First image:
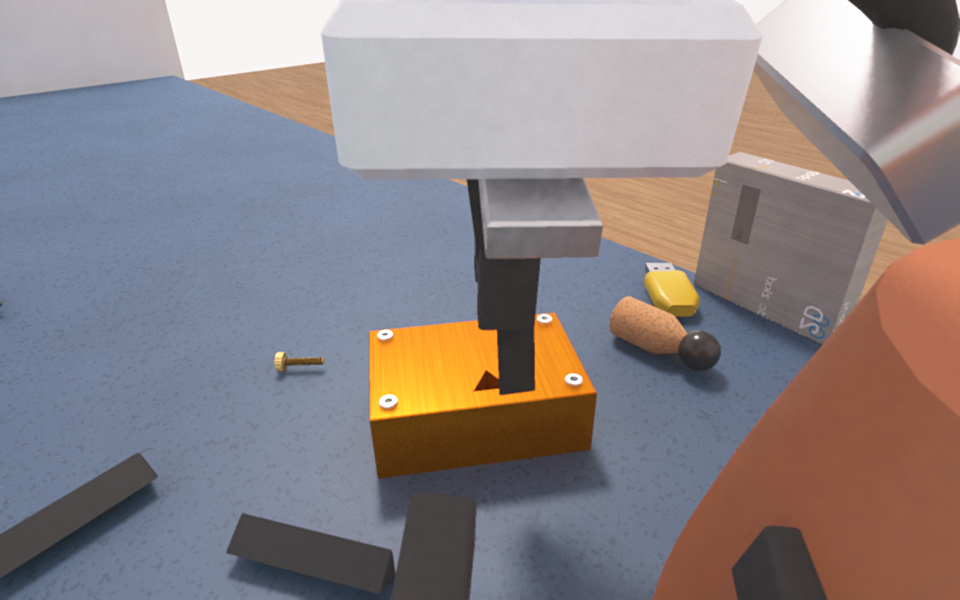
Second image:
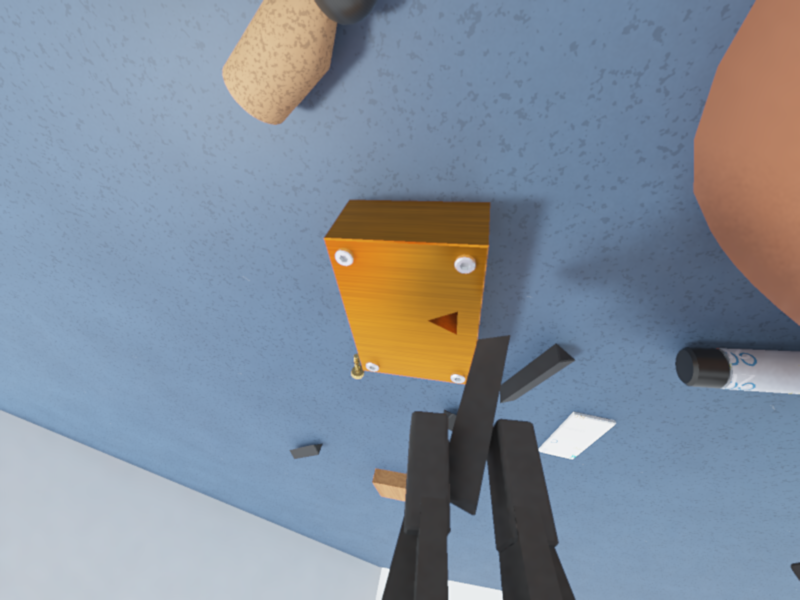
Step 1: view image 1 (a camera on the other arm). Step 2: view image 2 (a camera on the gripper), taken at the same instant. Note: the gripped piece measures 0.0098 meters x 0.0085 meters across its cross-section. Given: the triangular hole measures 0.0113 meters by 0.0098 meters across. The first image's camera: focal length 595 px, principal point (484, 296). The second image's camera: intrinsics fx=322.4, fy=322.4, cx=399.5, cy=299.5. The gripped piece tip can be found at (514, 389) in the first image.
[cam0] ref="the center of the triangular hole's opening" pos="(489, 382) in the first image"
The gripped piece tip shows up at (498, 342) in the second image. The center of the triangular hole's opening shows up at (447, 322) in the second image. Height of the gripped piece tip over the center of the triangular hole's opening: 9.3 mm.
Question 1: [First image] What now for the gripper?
Swing the gripped piece's rear end 2° right and 9° toward the camera, pivoting on its tip. Shift the gripped piece 7.2 mm left and 14.2 mm away from the camera. Then slide it straight in.
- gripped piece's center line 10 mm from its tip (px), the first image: (514, 356)
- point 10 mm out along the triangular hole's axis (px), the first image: (489, 355)
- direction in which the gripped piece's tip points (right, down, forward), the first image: [0.04, 0.93, 0.37]
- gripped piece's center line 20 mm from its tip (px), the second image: (484, 404)
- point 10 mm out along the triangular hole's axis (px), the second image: (443, 347)
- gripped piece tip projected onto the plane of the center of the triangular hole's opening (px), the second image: (498, 318)
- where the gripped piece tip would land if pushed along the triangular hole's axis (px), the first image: (514, 415)
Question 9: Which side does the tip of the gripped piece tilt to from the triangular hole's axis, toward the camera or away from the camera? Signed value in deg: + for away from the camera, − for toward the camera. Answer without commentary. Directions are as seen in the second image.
0
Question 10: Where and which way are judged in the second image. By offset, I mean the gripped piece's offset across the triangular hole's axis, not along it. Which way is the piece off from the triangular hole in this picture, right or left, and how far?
Right, 15.4 mm
